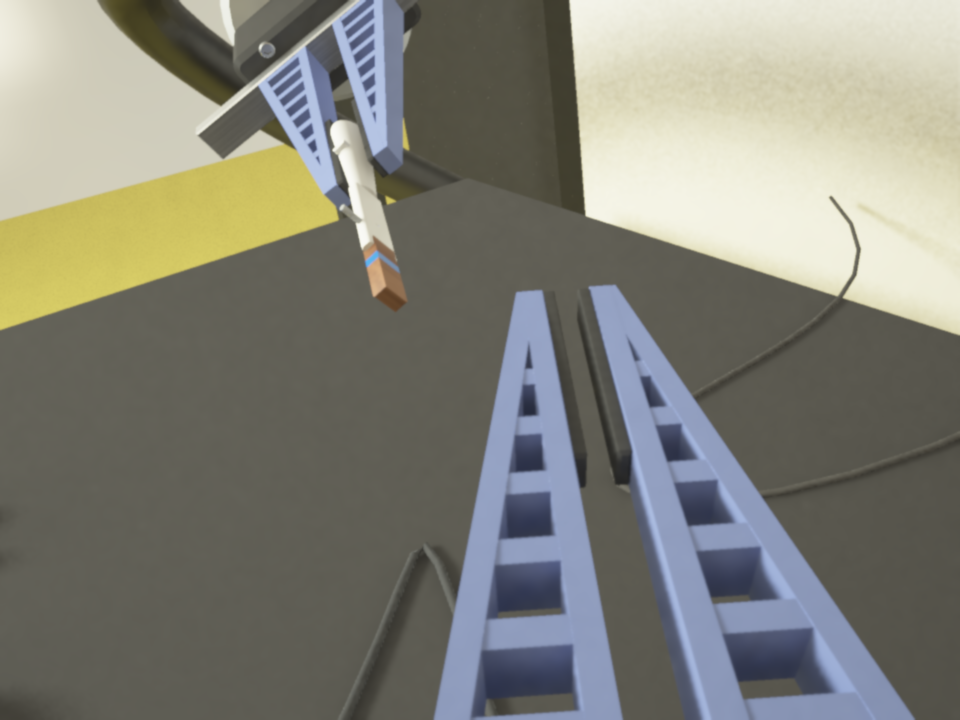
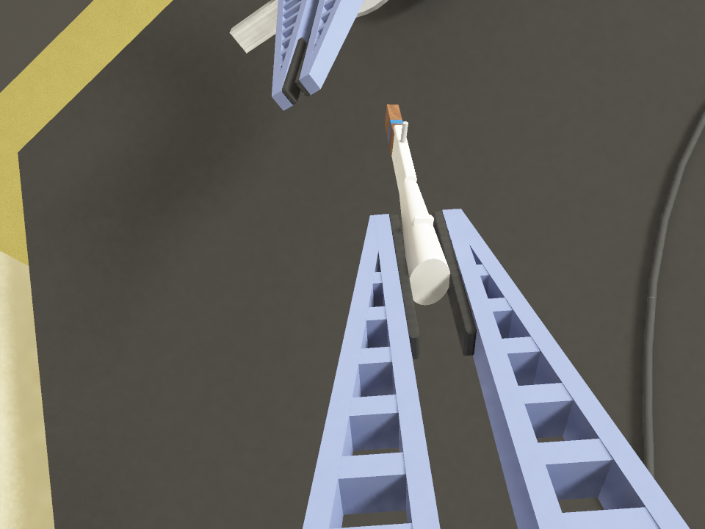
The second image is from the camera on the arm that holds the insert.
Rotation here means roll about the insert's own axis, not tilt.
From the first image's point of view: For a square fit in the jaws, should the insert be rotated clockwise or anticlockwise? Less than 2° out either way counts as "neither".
Clockwise

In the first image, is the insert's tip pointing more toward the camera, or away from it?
Toward

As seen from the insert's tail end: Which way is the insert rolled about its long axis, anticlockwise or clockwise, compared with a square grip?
Clockwise
